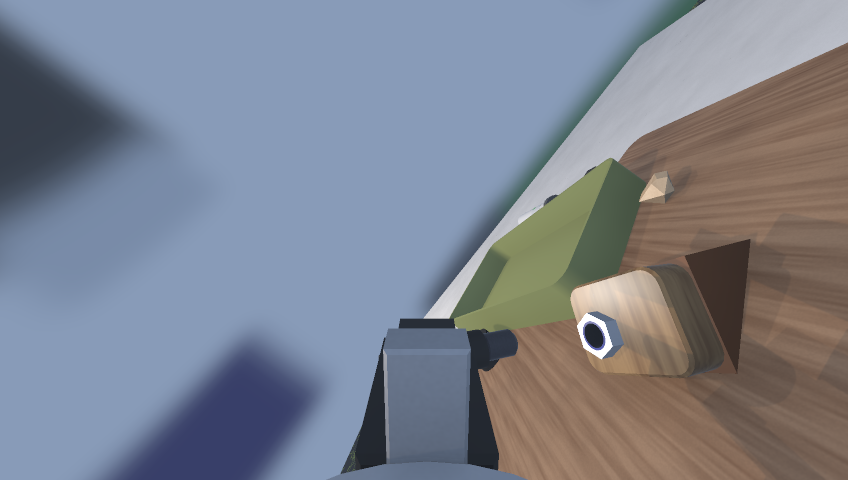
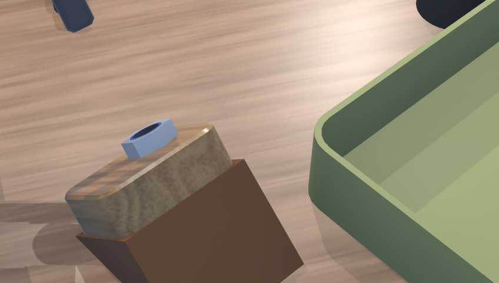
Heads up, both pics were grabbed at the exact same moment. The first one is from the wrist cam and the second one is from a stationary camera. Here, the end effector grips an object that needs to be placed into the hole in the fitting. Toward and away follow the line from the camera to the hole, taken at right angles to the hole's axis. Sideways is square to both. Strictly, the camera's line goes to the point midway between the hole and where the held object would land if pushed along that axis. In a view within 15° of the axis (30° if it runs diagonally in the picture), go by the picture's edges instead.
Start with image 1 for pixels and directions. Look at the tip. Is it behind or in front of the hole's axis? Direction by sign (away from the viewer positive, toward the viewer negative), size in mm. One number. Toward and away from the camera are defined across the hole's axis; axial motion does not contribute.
-4.4

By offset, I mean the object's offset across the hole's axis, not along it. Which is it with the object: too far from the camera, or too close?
Too close to the camera, 4.4 mm.

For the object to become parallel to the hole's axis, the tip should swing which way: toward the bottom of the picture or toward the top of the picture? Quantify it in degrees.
down, 1 deg

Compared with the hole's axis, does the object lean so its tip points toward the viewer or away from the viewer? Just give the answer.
toward

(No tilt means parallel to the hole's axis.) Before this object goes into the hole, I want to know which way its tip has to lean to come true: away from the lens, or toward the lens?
Away from the lens
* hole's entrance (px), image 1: [593, 335]
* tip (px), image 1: [513, 341]
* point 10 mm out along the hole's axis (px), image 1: [575, 339]
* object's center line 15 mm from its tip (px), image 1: [478, 348]
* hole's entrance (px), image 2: [145, 131]
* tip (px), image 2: [82, 28]
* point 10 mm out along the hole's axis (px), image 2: [132, 106]
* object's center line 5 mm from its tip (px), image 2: [76, 14]
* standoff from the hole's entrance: 42.5 mm
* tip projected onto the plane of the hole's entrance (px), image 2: [141, 136]
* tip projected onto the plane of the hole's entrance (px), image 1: [597, 325]
